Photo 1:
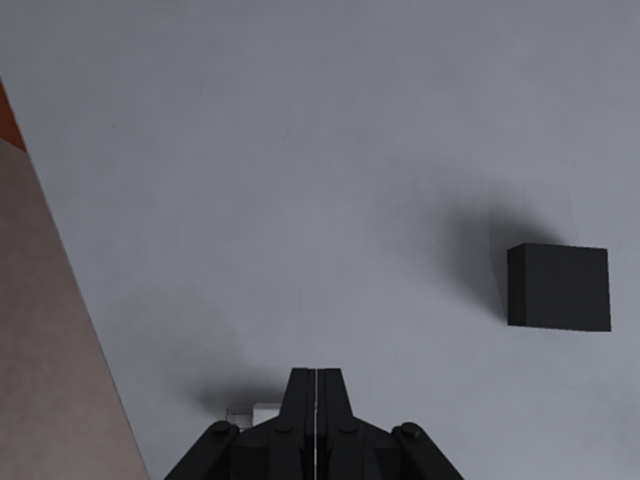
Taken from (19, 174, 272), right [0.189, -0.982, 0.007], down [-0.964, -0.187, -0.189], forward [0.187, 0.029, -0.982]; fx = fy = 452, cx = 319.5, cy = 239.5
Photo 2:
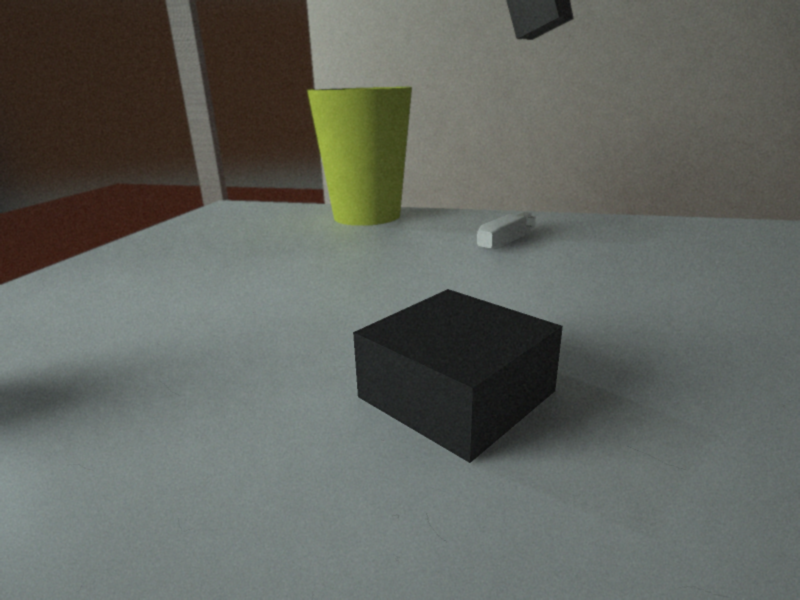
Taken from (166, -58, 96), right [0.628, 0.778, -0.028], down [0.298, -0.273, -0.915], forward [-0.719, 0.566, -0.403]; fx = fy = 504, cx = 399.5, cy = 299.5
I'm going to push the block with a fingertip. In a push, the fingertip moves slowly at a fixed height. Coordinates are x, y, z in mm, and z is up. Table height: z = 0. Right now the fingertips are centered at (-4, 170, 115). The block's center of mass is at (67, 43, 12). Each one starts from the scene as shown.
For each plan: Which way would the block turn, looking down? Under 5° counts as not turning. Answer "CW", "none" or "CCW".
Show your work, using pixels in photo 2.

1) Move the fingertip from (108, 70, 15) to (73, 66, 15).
Center of mass: (457, 362)
Path: (624, 376) to (519, 339)
Looking along the push, its line passes 23 mm right of the center of mass.
Pushing on the right turns it counterclockwise.
Answer: CCW

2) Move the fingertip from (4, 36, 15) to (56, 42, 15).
Center of mass: (457, 362)
Path: (333, 300) to (432, 342)
Looking along the push, its line passes 1 mm left of the center of mass.
That leaves almost no lever to turn it.
Answer: none

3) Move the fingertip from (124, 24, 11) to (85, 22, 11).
Center of mass: (457, 362)
Path: (579, 496) to (448, 417)
Looking along the push, its line passes 22 mm left of the center of mass.
Pushing on the left turns it clockwise.
Answer: CW

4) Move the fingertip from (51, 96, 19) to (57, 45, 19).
Center of mass: (457, 362)
Path: (525, 285) to (442, 329)
Looking along the push, its line passes 10 mm right of the center of mass.
Pushing on the right turns it counterclockwise.
Answer: CCW

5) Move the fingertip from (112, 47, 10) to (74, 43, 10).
Center of mass: (457, 362)
Path: (591, 430) to (472, 376)
Looking along the push, its line passes 1 mm left of the center of mass.
That leaves almost no lever to turn it.
Answer: none
